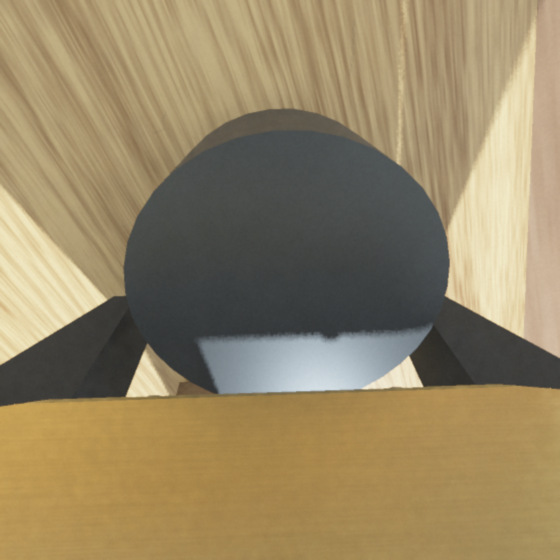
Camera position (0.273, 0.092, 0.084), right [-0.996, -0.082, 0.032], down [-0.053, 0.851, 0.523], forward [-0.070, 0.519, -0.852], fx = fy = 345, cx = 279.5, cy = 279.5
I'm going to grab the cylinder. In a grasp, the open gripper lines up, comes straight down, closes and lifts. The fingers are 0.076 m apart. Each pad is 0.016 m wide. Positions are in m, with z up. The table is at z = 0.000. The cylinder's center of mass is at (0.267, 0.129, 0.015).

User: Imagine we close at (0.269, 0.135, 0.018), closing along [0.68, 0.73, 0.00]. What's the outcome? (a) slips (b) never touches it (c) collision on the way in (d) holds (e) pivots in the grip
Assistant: d
